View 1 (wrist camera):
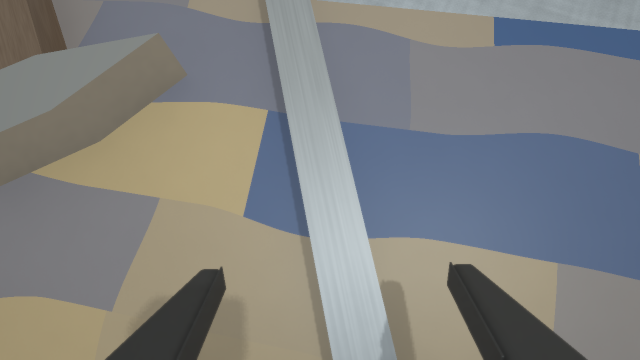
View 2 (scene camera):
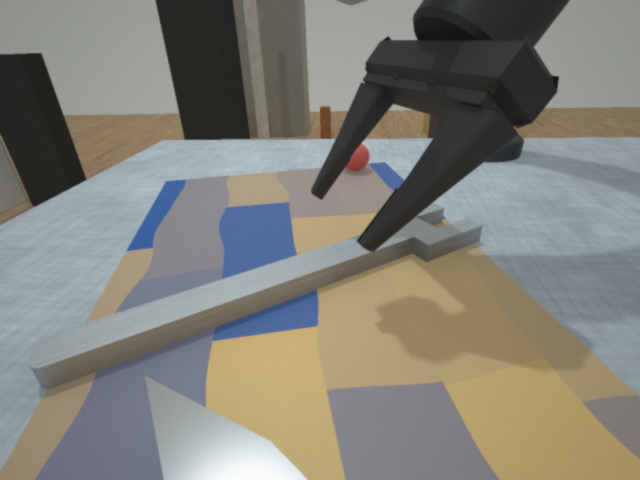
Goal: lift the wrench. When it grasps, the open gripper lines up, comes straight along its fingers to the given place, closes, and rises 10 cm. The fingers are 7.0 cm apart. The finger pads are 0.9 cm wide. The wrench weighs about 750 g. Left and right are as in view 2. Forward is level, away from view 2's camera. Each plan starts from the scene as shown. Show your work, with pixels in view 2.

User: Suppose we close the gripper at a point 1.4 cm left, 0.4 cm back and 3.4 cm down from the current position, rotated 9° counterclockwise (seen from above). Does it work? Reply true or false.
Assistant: Open fingertips: [292, 246] and [344, 299]
Their height above the table: 0.7 cm
Way in: clear.
The fingers overlap it by 1.2 cm from their tips.
Width at the pads: 2.2 cm
Once gripped, the pads press on it head-on.
Weight: about 750 g
Center of mass: [315, 268]
The pads can hold that.
Answer: true

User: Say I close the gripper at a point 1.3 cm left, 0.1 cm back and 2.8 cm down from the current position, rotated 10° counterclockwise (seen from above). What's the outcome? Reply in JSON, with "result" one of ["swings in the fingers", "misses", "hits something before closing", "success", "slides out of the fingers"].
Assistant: Open fingertips: [291, 237] and [347, 286]
Their height above the table: 1.3 cm
Way in: clear.
The fingers overlap it by 0.4 cm from their tips.
Width at the pads: 2.2 cm
Once gripped, the pads press on it head-on.
Weight: about 750 g
Center of mass: [315, 268]
The pads can hold that.
Answer: {"result": "success"}

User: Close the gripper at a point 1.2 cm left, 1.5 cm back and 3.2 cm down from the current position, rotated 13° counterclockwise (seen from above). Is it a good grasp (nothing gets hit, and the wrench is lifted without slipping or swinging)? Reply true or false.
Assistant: Open fingertips: [290, 252] and [353, 307]
Their height above the table: 0.9 cm
Way in: clear.
The fingers overlap it by 0.9 cm from their tips.
Width at the pads: 2.2 cm
Once gripped, the pads press on it head-on.
Weight: about 750 g
Center of mass: [315, 268]
The pads can hold that.
Answer: true

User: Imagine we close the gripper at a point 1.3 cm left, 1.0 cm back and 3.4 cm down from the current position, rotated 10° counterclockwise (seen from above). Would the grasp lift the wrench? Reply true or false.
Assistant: Open fingertips: [292, 250] and [349, 305]
Their height above the table: 0.7 cm
Way in: clear.
The fingers overlap it by 1.2 cm from their tips.
Width at the pads: 2.2 cm
Once gripped, the pads press on it head-on.
Weight: about 750 g
Center of mass: [315, 268]
The pads can hold that.
Answer: true

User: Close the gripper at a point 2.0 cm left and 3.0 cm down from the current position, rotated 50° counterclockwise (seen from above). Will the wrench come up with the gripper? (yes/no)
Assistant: Open fingertips: [257, 253] and [359, 271]
Their height above the table: 1.1 cm
Way in: clear.
The fingers overlap it by 0.7 cm from their tips.
They meet a corner or a slope.
That's too steep for friction to hold.
Answer: no
